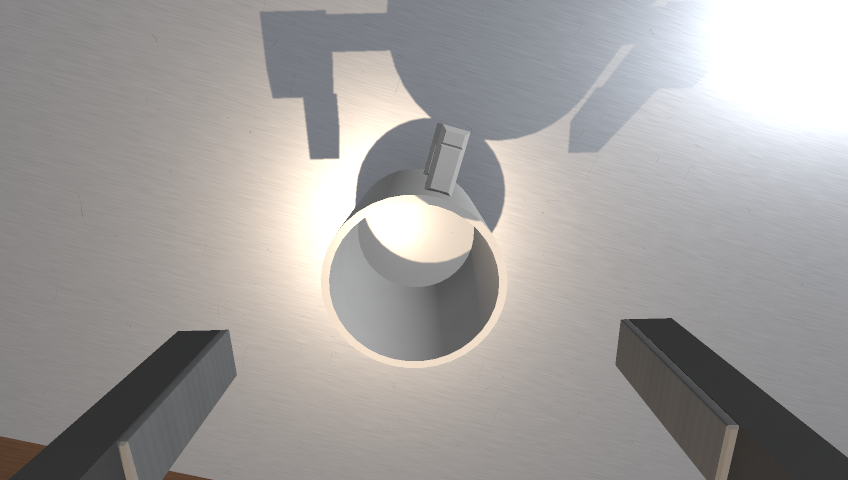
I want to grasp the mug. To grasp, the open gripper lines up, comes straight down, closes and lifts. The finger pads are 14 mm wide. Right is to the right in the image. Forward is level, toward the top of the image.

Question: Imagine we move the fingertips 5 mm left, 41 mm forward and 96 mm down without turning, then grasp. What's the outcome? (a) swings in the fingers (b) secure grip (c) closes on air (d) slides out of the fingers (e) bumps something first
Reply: b

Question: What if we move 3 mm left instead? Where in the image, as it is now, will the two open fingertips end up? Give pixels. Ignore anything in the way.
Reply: (221, 352) and (605, 342)

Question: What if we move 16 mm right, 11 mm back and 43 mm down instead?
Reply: (327, 314) and (602, 307)

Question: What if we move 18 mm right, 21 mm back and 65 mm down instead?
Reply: (345, 313) and (583, 307)

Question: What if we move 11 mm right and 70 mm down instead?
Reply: (328, 264) and (568, 258)

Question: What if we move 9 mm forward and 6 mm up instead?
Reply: (217, 333) and (633, 322)

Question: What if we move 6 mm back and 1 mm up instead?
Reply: (235, 375) and (616, 365)

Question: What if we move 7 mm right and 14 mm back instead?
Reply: (265, 394) and (635, 384)

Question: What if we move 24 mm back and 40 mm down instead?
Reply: (287, 351) and (560, 344)
